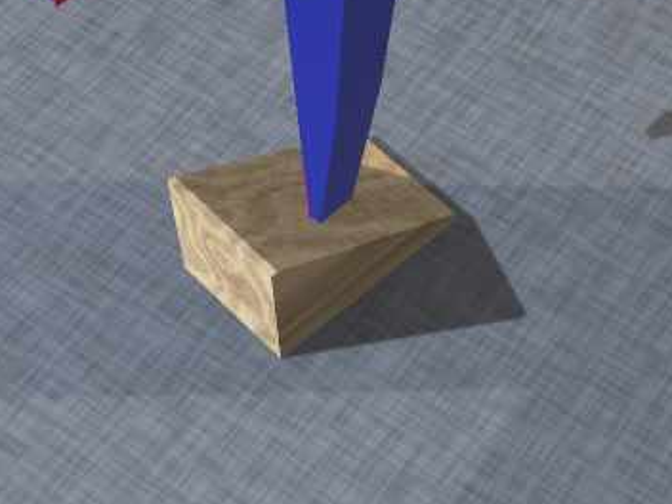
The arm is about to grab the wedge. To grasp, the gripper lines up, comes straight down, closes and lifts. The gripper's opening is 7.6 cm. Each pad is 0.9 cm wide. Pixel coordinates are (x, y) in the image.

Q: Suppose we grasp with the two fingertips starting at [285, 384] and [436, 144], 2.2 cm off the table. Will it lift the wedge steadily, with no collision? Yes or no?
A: No
